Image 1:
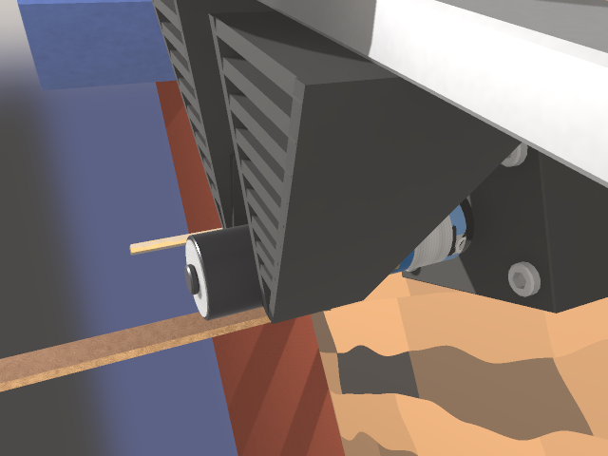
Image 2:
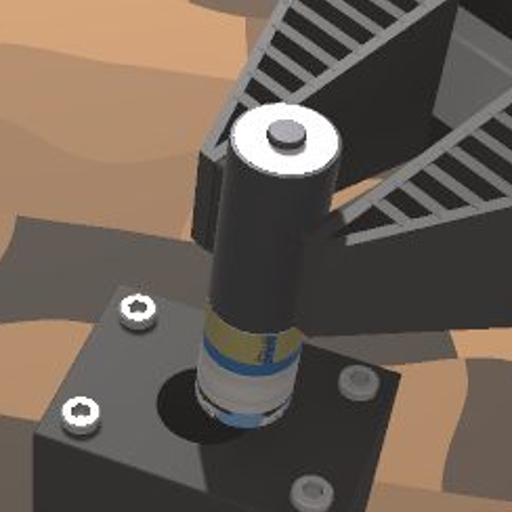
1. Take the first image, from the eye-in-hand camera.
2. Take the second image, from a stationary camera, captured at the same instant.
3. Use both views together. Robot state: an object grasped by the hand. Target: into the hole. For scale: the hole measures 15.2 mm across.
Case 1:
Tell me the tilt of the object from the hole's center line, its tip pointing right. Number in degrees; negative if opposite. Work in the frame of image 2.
-1
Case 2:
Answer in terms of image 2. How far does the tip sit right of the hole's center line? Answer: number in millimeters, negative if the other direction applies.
5.2
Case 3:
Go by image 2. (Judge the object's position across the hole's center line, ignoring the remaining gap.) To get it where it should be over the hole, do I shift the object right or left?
left
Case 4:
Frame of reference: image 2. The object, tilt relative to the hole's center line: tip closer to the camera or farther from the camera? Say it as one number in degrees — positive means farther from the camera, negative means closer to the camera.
0
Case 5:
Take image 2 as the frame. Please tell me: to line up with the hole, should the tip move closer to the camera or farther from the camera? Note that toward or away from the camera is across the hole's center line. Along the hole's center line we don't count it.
farther
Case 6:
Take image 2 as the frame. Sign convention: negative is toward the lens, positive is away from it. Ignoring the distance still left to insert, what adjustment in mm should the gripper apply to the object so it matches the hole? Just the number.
1.1
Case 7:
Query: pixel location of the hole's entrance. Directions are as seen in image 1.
(449, 218)
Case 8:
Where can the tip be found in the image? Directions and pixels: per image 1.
(443, 223)
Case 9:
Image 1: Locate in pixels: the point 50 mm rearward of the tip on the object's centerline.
(195, 278)
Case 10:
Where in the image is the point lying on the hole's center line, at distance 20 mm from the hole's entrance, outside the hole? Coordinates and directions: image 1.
(367, 236)
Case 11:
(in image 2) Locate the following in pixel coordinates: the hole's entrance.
(206, 405)
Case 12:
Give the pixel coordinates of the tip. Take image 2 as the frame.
(242, 391)
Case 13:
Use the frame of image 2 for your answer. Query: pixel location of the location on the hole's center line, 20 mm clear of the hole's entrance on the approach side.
(217, 316)
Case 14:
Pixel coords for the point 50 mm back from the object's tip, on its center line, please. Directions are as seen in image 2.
(285, 138)
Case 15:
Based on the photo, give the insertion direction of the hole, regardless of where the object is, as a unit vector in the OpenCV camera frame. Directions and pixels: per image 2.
[0.00, 0.64, 0.77]
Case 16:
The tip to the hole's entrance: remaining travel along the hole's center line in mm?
5.6 mm
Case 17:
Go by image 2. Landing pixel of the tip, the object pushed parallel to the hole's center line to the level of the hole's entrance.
(239, 415)
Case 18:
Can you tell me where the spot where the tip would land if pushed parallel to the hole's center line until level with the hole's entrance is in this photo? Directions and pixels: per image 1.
(466, 218)
